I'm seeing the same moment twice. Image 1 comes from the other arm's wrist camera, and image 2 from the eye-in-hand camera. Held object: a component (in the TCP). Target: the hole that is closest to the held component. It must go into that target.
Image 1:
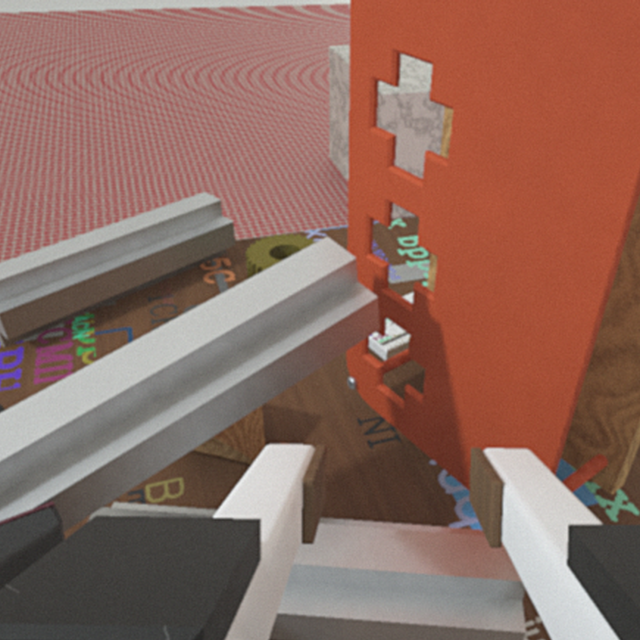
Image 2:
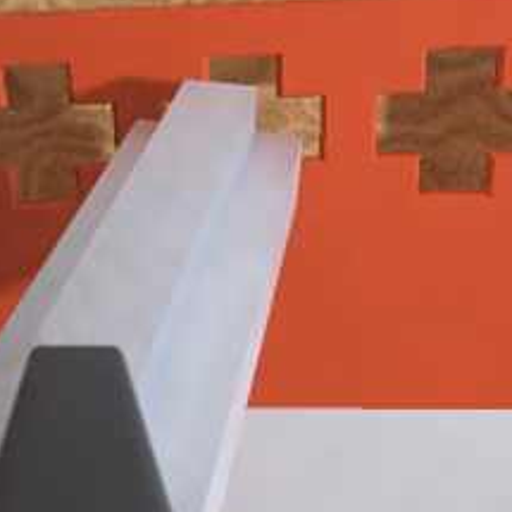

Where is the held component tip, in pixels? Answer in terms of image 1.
[345, 287]

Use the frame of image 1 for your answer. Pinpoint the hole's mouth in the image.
[398, 256]

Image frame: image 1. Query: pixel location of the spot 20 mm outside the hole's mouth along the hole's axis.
[349, 275]

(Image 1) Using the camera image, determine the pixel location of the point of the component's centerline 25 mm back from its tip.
[279, 326]

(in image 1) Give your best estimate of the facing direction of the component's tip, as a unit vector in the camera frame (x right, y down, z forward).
[0.76, -0.50, 0.42]

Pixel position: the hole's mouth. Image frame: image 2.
[243, 132]

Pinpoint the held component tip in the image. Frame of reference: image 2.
[216, 160]

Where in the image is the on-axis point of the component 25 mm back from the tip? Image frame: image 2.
[191, 218]

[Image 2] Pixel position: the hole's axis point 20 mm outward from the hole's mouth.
[245, 170]

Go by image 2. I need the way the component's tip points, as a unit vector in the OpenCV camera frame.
[0.29, -0.44, 0.85]

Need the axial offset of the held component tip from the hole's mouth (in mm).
19.7 mm

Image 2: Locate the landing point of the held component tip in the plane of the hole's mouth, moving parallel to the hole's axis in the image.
[216, 123]

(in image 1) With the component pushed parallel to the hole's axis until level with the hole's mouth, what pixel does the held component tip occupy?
[393, 268]

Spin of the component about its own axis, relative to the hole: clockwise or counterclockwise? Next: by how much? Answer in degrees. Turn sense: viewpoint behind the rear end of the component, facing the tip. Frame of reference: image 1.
Clockwise, 4.7 degrees

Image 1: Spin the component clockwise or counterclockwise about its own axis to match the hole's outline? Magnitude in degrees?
Counterclockwise, 4.7 degrees

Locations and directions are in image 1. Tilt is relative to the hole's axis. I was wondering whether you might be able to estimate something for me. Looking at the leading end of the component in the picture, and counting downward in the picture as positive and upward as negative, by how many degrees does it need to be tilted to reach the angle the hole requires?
+7.8°

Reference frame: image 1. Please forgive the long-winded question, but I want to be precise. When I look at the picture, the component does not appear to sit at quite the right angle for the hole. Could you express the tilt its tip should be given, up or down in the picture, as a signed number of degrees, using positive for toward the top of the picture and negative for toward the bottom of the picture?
-7.8°

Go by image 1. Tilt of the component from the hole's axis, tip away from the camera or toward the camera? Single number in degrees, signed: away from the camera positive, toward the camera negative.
-5.9

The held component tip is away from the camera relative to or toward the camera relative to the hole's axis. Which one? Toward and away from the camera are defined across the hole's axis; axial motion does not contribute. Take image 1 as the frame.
Away

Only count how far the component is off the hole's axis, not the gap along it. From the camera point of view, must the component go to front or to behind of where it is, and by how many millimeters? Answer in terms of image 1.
To front, 5.1 mm

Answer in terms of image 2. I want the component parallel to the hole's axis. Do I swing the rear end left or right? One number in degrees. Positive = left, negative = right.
-9.8

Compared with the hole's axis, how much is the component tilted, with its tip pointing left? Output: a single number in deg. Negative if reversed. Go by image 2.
-9.8
